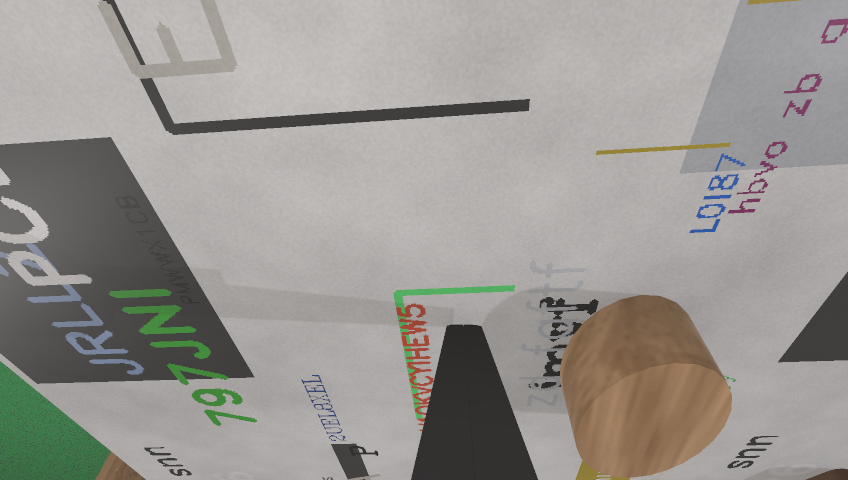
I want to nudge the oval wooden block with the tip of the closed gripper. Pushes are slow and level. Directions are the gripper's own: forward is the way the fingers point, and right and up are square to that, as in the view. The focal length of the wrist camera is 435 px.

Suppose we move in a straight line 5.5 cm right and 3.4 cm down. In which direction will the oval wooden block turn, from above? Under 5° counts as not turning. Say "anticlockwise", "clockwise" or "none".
anticlockwise
